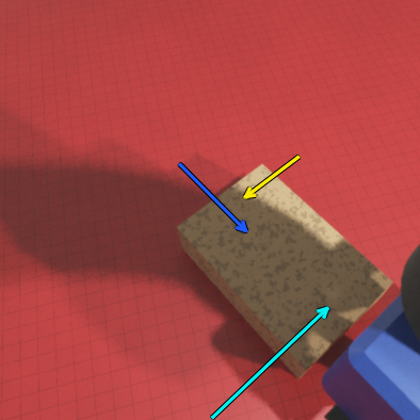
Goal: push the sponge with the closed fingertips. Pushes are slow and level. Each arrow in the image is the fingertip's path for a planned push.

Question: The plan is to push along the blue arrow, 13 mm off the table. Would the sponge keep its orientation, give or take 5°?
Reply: Yes
